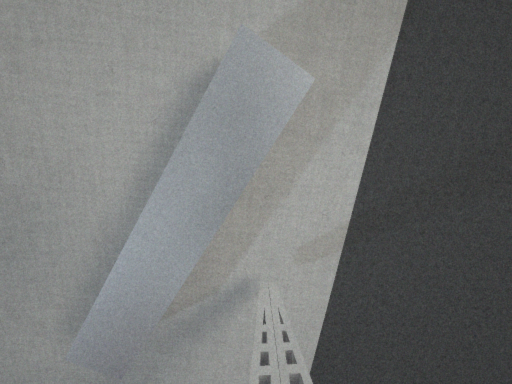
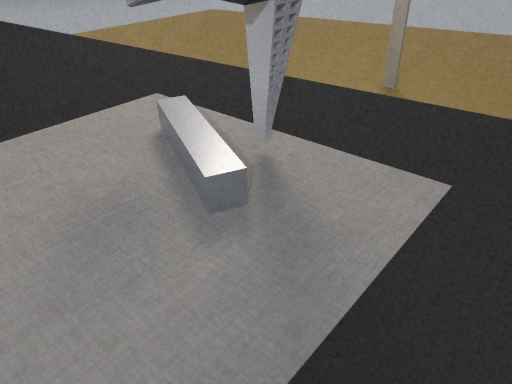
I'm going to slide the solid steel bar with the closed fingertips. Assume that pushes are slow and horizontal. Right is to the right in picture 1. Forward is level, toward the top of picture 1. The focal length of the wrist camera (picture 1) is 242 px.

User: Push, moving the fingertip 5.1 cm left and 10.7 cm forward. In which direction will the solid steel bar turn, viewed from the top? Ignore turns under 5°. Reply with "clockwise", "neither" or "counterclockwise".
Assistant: counterclockwise

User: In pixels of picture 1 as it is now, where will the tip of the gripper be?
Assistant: (150, 84)

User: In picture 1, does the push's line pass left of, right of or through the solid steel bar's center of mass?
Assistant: Right of it
